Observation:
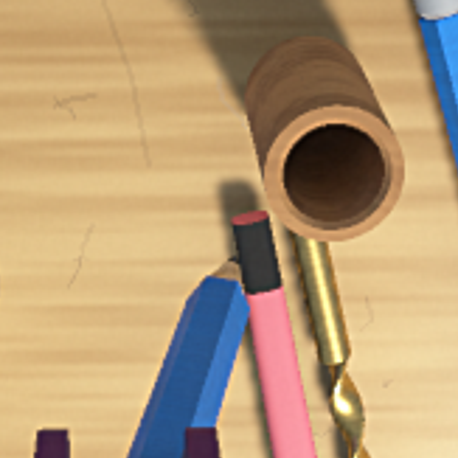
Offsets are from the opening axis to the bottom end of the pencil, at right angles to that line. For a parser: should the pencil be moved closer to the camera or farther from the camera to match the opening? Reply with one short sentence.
It should be moved closer to the camera.
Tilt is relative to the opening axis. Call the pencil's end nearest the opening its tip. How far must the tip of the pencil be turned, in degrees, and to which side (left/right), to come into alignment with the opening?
11 degrees, left
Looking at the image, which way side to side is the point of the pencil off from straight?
Right
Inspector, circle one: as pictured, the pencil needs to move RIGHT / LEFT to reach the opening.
Right
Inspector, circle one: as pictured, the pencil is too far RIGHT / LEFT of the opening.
Left
